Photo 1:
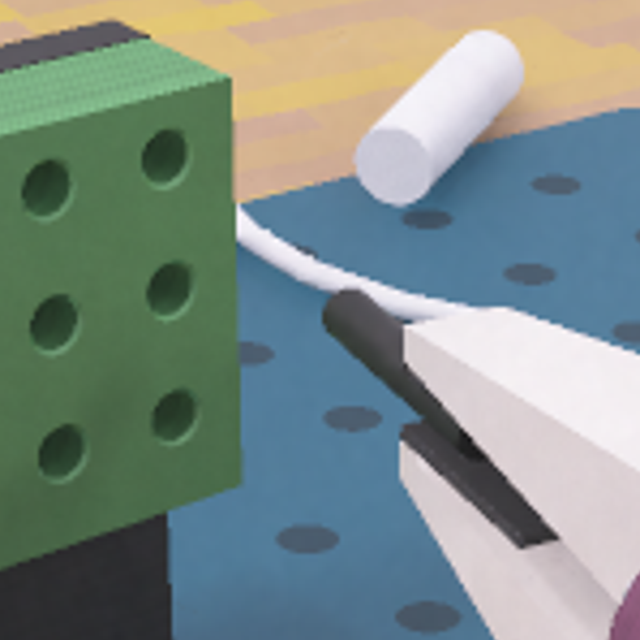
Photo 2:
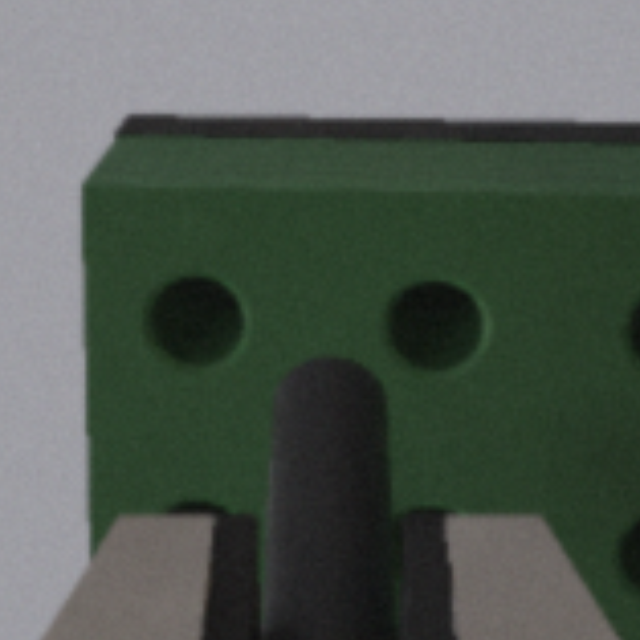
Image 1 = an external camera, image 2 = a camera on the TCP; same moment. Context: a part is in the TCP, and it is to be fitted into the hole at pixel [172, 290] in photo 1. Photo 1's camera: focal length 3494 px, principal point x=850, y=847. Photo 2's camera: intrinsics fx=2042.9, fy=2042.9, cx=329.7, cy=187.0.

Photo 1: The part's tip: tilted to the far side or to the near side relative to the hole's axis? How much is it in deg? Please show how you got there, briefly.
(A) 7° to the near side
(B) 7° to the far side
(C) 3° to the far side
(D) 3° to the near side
If it were straight, the part would be seen about 45° from end-on
It's seen about 38° from end-on
Its rear end leans 45 - 38 = 7° to the near side, so its tip points to the far side
Answer: B

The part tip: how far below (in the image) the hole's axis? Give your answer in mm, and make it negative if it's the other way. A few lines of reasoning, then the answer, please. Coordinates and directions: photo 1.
Tip at x=346, y=312, hole at x=172, y=290
Gap along the axis ≈ 35.6 mm
Pushed straight in, it lands at x=197, y=236
Its miss has a component of 60.0 px toward the top of the picture
Scale that way ≈ 6.62 px/mm
Offset = 60.0 / 6.62 = 9.1 mm
Answer: -9.1
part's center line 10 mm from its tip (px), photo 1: x=379, y=341
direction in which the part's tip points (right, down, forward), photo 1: [-0.56, -0.51, 0.65]
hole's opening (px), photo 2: x=436, y=328
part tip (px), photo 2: x=330, y=407
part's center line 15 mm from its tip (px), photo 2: x=330, y=529
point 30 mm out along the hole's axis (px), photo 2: x=435, y=450
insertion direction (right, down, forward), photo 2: [0.05, -0.23, 0.97]
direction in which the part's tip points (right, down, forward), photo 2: [0.00, -0.42, 0.91]
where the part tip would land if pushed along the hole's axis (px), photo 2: x=351, y=270

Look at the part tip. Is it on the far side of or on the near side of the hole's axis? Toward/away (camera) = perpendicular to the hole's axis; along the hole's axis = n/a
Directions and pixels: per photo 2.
near side
